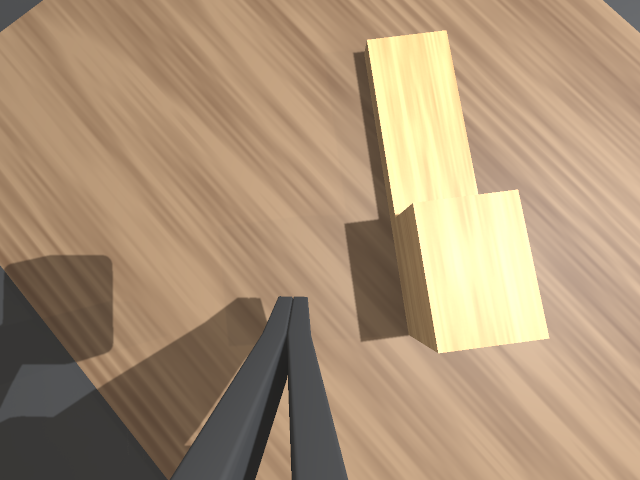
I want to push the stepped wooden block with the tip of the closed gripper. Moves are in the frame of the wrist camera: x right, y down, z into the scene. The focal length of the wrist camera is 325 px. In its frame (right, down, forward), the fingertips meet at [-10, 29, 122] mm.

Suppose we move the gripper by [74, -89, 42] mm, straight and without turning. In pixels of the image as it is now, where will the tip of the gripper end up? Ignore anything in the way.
[447, 121]

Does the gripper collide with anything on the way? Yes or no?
Yes

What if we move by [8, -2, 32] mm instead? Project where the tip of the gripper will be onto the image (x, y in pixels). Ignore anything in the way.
[315, 296]

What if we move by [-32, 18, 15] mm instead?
[219, 352]
